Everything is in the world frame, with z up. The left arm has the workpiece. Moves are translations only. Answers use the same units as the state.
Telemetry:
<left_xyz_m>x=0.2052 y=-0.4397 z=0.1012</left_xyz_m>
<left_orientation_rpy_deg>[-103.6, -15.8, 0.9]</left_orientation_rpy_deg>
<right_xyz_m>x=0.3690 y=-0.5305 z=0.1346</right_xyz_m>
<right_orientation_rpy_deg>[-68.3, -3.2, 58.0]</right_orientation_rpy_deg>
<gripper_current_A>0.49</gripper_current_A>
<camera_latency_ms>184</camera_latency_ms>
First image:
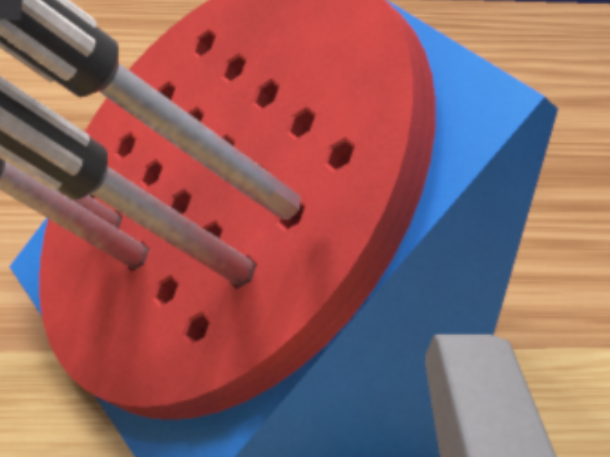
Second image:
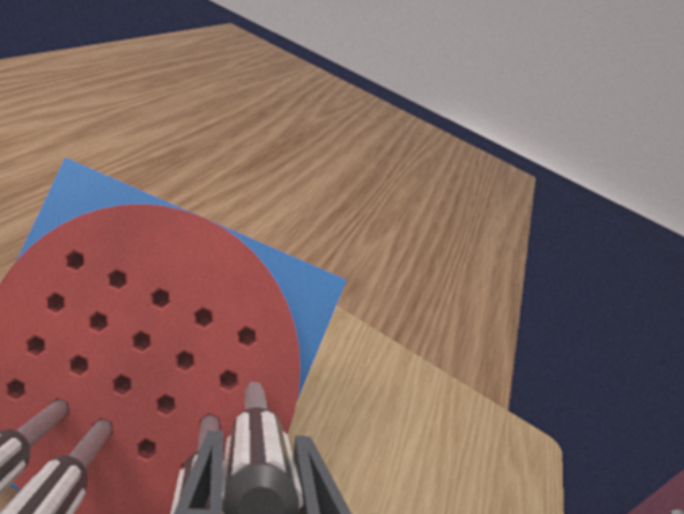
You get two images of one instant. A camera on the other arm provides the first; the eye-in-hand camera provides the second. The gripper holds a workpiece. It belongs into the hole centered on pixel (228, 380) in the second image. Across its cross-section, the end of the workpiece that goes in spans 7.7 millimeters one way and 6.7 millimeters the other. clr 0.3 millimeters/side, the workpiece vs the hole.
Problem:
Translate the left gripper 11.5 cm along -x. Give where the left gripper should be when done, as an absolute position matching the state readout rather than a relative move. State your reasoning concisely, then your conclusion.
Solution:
Now at x=0.2052 y=-0.4397 z=0.1012
Move by x=-0.1150 y=0.0000 z=0.0000
x: 0.2052 - 0.1150 = 0.0902
y: -0.4397 + 0.0000 = -0.4397
z: 0.1012 + 0.0000 = 0.1012
Final answer: x=0.0902 y=-0.4397 z=0.1012
